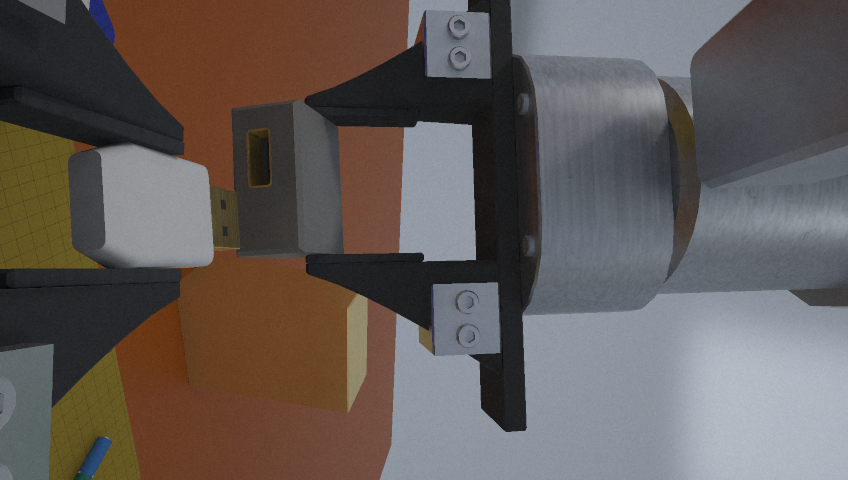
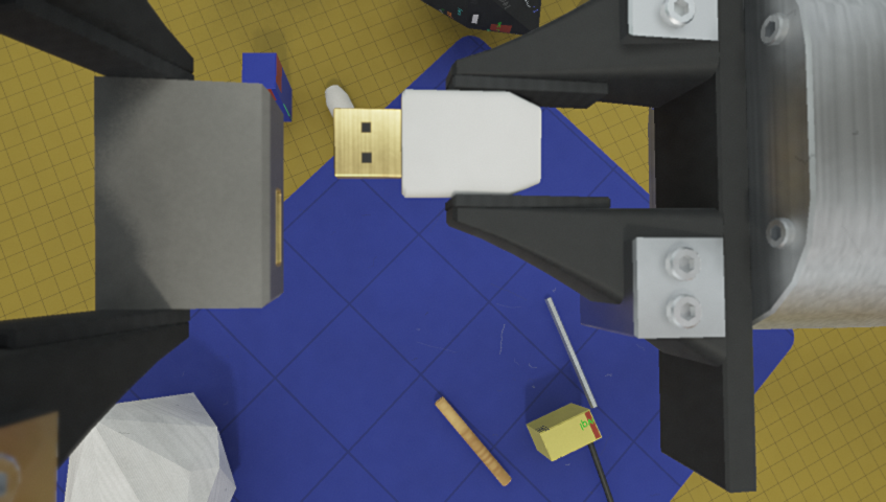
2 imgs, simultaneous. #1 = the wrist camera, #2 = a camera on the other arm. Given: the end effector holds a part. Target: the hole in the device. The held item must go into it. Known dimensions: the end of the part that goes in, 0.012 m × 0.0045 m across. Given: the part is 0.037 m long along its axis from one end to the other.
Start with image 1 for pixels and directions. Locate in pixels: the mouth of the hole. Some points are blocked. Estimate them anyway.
(259,158)

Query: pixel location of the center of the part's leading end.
(229,221)

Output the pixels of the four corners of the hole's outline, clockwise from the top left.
(248,132), (268,129), (270,184), (250,186)

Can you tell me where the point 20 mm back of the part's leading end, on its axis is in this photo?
(166,212)

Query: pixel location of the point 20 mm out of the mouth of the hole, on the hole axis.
(204,136)

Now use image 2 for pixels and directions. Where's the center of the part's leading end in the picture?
(334,144)

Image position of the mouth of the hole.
(278,227)

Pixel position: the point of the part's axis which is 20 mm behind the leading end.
(445,145)

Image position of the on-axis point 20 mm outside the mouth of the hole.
(394,228)

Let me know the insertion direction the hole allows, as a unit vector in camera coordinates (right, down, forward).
[-0.99, 0.00, -0.14]

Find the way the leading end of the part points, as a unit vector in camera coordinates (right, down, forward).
[-0.99, 0.01, -0.10]

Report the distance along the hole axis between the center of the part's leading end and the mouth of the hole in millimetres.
9 mm

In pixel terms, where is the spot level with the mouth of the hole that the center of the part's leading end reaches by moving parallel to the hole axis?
(280,142)

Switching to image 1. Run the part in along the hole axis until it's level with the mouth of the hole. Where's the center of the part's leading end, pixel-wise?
(253,224)

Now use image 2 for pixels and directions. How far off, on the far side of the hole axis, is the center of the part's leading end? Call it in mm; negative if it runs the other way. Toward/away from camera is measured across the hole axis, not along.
4

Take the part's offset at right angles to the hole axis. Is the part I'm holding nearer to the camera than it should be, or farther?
It's farther than it should be.

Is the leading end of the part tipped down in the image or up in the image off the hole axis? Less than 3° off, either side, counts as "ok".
ok

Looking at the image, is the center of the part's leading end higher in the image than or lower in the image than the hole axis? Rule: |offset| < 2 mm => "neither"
higher

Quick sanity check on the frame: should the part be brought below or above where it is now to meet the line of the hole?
Below

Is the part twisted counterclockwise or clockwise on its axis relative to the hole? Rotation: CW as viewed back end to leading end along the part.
counterclockwise

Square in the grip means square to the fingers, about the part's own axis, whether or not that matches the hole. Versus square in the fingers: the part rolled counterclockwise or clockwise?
counterclockwise

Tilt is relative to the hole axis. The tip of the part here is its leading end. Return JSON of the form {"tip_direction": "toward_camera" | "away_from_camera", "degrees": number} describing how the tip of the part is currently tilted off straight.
{"tip_direction": "away_from_camera", "degrees": 2}

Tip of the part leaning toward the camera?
No
